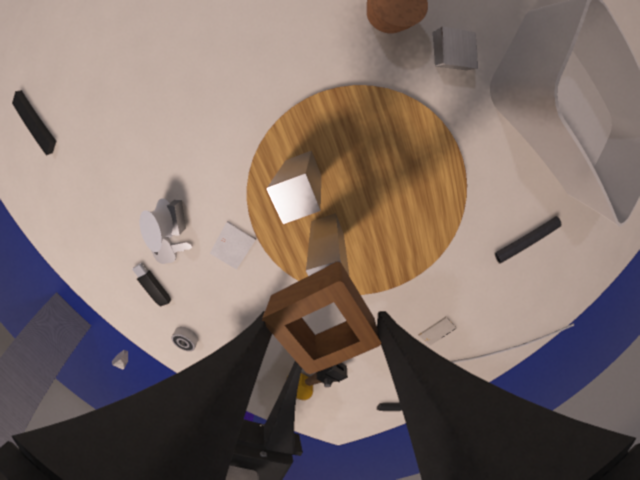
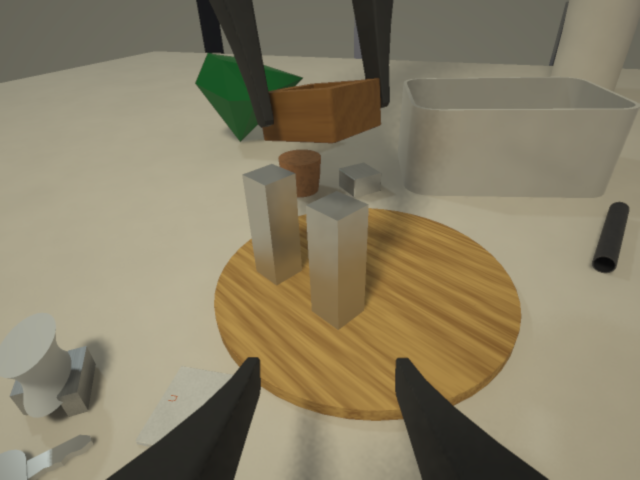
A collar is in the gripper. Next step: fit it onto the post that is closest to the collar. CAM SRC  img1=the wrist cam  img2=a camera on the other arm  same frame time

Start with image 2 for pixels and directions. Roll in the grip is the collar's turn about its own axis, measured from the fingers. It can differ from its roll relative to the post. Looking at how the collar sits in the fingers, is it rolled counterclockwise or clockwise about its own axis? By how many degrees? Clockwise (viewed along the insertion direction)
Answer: 30° counterclockwise
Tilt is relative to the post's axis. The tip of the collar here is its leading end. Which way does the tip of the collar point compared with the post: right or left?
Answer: Right
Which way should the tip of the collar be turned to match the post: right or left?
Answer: Left
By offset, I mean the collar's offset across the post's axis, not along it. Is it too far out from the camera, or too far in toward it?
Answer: Too far out from the camera, 4.0 mm.
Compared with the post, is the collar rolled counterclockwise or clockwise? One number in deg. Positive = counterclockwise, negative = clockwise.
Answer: 10
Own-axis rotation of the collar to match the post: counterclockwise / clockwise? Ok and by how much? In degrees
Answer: 10° clockwise
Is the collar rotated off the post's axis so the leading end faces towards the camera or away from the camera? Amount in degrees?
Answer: 9° towards
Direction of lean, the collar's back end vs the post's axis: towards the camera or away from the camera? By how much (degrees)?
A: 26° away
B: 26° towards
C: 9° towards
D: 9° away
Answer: D
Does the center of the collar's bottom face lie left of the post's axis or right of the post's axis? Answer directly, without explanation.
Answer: Left
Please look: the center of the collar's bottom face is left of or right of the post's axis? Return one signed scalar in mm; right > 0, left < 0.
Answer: -4.5
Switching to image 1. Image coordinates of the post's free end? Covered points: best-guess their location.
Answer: (328, 279)
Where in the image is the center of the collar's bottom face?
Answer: (323, 308)
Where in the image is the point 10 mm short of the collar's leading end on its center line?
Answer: (323, 324)
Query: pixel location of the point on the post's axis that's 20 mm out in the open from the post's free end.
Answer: (329, 308)
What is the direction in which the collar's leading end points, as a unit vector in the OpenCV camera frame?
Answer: [0.03, -0.31, 0.95]
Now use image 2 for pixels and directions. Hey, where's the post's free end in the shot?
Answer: (337, 204)
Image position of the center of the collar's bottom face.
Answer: (323, 132)
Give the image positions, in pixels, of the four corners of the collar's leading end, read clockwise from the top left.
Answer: (262, 141), (315, 124), (382, 124), (334, 143)
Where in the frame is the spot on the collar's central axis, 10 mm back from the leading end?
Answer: (320, 102)
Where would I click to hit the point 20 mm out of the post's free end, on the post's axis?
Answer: (336, 154)
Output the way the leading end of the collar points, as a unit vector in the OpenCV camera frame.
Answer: [0.11, 0.90, 0.42]
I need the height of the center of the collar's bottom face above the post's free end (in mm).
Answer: 26.3
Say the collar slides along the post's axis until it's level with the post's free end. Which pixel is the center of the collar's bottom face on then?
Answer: (325, 200)
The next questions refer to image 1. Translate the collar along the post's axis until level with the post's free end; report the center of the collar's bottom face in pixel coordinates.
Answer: (323, 269)
